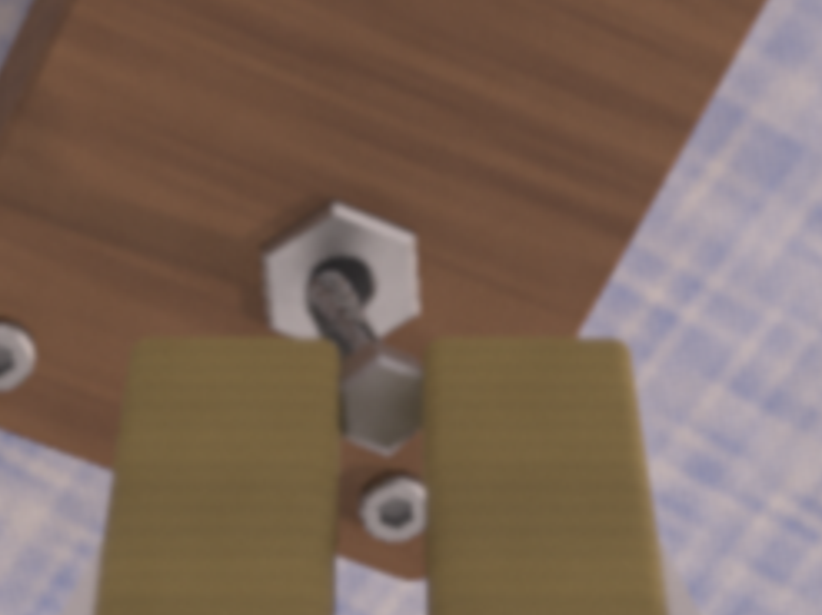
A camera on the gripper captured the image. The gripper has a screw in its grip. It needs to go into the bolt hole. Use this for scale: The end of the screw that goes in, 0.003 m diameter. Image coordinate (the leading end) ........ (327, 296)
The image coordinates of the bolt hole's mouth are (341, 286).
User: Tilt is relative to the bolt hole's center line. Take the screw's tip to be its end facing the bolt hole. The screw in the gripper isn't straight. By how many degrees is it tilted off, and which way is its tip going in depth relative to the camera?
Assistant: 12°, tip away from the camera
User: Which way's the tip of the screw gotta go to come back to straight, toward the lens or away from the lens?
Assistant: Toward
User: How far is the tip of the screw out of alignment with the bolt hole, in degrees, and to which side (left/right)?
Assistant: 8 degrees, left
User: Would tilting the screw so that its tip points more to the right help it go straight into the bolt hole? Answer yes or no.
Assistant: yes
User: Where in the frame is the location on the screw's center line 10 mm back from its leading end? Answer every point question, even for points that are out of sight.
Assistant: (356, 353)
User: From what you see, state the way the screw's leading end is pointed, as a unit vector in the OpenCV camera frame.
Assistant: [-0.19, -0.07, 0.98]
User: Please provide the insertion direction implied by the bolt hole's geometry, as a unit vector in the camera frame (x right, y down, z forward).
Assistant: [-0.07, -0.28, 0.96]
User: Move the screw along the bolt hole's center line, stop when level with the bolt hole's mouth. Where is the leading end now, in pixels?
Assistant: (327, 292)
